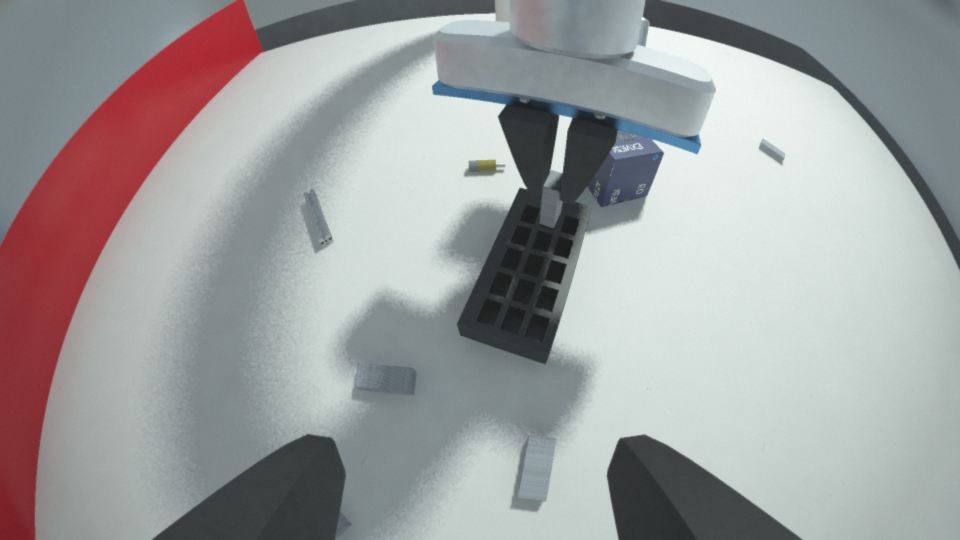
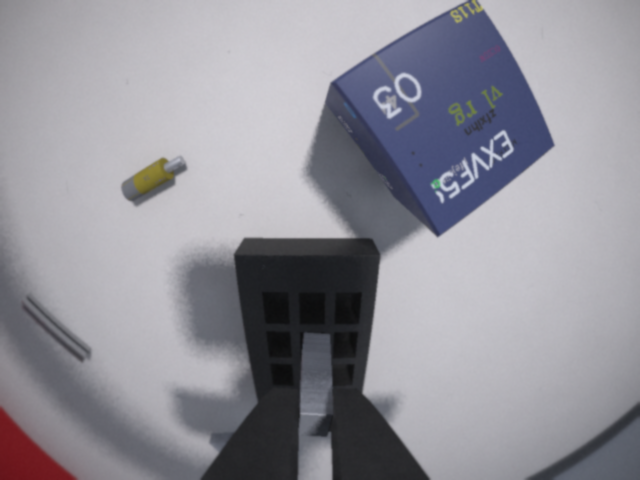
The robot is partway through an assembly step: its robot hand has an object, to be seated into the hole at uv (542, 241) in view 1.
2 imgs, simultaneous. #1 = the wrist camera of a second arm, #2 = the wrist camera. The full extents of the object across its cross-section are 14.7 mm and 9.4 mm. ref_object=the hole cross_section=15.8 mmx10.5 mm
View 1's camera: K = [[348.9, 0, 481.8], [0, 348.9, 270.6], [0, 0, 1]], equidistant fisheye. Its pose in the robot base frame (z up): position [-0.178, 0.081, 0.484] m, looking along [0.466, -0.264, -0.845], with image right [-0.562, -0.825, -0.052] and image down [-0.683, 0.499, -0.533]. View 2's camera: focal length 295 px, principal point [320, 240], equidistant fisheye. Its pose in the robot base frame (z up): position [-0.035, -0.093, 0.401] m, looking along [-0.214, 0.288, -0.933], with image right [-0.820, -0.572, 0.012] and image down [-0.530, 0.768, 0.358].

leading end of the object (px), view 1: [550, 217]
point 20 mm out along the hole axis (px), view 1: [545, 221]
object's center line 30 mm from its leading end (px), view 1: [554, 186]
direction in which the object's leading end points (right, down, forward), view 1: [0.08, 0.48, 0.87]
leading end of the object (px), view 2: [315, 346]
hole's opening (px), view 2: [312, 345]
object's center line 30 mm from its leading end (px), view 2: [314, 412]
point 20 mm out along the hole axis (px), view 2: [311, 379]
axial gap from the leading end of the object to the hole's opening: 12.5 mm
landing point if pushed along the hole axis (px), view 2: [315, 326]
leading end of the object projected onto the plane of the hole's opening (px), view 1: [548, 230]
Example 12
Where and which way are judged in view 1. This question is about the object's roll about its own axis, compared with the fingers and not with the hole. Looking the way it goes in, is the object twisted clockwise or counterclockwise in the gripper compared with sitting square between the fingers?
It's twisted clockwise in the gripper.
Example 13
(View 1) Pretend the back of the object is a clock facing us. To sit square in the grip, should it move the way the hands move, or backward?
It should move backward, 5°.
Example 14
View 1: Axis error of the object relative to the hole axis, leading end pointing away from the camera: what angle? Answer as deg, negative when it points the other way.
+4
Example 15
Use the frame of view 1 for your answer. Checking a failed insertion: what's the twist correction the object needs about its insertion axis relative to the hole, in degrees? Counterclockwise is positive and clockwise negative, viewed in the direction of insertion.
5°
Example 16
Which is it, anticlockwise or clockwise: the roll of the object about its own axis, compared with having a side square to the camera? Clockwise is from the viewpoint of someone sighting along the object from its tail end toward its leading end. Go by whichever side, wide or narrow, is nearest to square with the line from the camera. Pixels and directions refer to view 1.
clockwise
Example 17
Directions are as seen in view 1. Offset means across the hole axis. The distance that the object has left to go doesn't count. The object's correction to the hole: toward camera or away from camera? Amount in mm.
Toward camera, 10.3 mm.
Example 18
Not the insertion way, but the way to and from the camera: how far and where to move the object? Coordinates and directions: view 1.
10.3 mm closer to the camera
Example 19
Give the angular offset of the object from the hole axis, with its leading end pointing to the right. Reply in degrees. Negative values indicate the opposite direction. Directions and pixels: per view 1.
+1
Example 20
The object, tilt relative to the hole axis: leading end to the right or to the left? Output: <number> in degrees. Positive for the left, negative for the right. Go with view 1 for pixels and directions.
-1
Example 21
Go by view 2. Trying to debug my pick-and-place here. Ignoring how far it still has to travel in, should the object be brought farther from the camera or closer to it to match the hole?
Farther
